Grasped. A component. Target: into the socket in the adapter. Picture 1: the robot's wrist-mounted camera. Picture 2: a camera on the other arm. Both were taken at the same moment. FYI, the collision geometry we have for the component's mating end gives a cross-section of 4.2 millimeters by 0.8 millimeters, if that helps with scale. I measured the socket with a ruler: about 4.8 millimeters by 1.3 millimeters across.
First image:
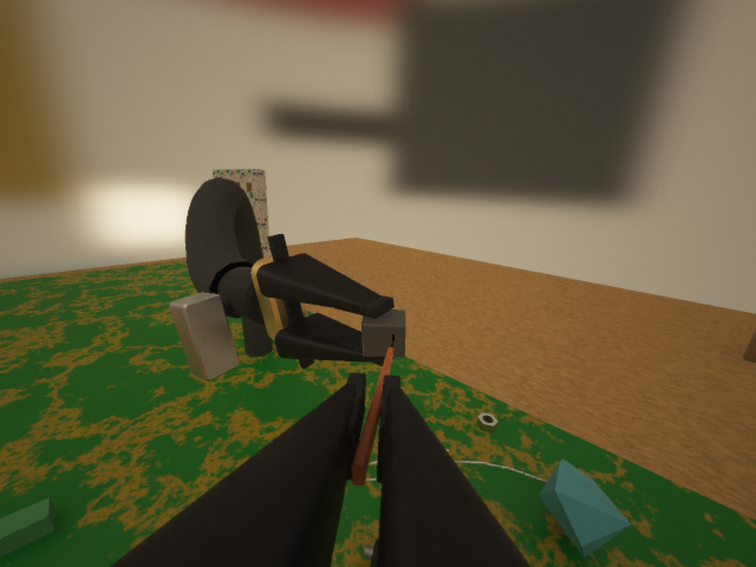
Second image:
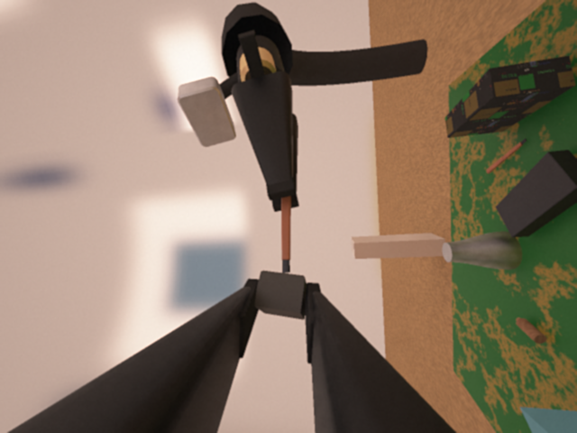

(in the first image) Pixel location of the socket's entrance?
(393,337)

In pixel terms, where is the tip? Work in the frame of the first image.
(392,345)

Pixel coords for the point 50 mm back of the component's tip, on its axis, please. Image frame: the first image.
(374,411)

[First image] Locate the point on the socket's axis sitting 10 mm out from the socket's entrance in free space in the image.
(392,349)

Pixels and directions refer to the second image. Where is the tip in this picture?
(286,272)

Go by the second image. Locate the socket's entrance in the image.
(282,281)

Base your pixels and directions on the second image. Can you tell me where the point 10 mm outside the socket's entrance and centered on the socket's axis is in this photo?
(285,262)

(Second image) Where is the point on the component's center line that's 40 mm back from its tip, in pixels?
(286,205)

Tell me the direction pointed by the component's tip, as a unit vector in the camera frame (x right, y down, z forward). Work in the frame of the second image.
[0.00, 0.90, -0.43]

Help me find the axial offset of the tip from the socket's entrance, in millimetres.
4.6 mm

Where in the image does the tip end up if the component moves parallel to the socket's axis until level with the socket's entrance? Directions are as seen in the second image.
(284,281)

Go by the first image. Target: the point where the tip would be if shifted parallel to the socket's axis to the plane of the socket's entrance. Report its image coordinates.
(392,339)

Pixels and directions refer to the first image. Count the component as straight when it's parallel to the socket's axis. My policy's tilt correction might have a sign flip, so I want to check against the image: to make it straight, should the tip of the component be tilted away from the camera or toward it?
The tip should be tilted toward the camera.

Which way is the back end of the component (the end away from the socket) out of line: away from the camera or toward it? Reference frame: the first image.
Toward it

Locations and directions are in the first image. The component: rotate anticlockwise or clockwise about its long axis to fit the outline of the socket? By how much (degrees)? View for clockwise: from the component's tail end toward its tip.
Hard to tell from this view: probably between 9 degrees clockwise and 25 degrees anticlockwise. A closer look or another angle would help.

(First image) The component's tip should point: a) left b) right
a

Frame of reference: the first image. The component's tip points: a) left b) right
b

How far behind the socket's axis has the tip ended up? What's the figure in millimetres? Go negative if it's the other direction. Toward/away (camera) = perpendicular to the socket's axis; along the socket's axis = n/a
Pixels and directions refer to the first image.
1.4

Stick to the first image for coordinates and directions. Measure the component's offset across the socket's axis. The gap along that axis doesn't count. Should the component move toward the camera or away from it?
toward
